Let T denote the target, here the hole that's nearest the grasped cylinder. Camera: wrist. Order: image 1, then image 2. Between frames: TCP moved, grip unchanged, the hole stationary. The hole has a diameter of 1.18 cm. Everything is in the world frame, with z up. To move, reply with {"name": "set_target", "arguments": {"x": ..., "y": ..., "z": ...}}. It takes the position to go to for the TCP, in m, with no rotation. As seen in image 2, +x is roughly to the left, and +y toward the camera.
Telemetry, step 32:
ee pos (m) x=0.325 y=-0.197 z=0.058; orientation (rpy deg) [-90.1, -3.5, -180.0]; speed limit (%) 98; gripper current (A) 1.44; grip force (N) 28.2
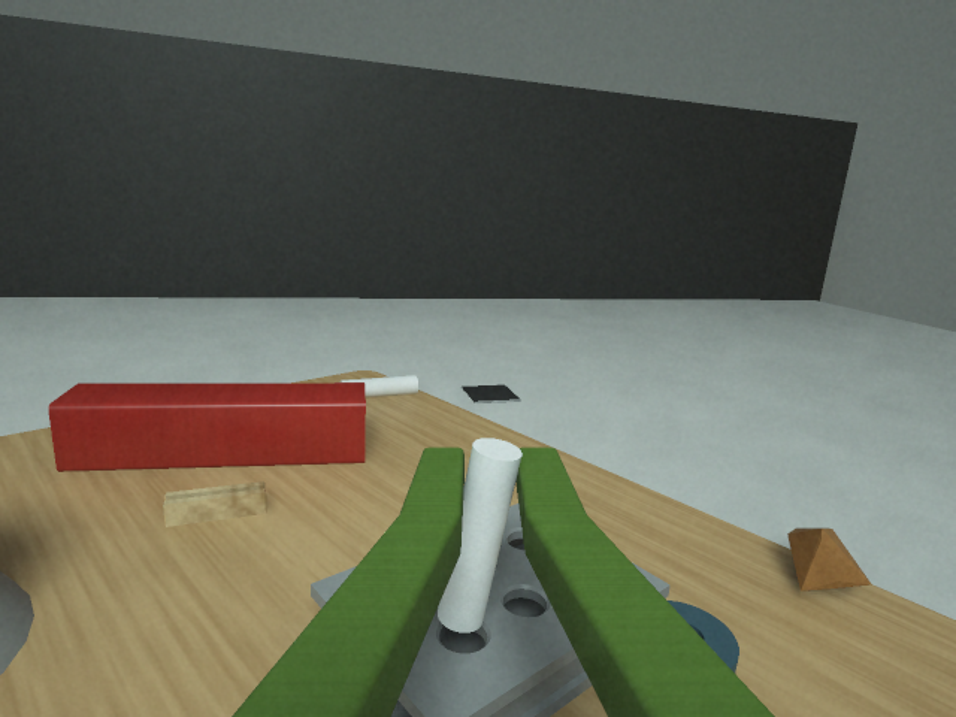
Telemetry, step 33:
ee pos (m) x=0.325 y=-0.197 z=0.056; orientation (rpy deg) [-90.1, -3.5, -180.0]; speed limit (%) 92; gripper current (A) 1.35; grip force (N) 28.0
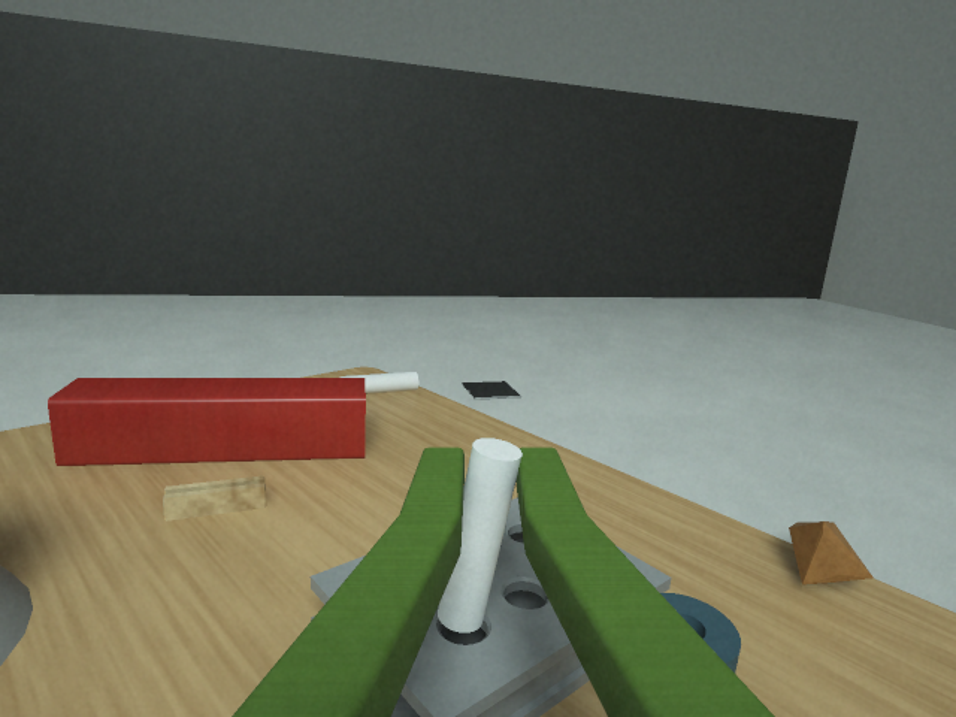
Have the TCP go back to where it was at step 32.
{"name": "set_target", "arguments": {"x": 0.325, "y": -0.197, "z": 0.058}}
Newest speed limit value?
92%
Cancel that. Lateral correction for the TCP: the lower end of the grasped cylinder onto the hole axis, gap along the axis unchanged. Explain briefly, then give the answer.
Now at x=0.325 y=-0.197 z=0.056
Move by x=-0.001 y=0.000 z=0.000
x: 0.325 - 0.001 = 0.324
y: -0.197 + 0.000 = -0.197
z: 0.056 + 0.000 = 0.056
So: {"name": "set_target", "arguments": {"x": 0.324, "y": -0.197, "z": 0.056}}
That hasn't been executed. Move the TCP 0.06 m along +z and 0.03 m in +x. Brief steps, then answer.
Now at x=0.325 y=-0.197 z=0.056
Move by x=0.030 y=0.000 z=0.060
x: 0.325 + 0.030 = 0.355
y: -0.197 + 0.000 = -0.197
z: 0.056 + 0.060 = 0.116
So: {"name": "set_target", "arguments": {"x": 0.355, "y": -0.197, "z": 0.116}}
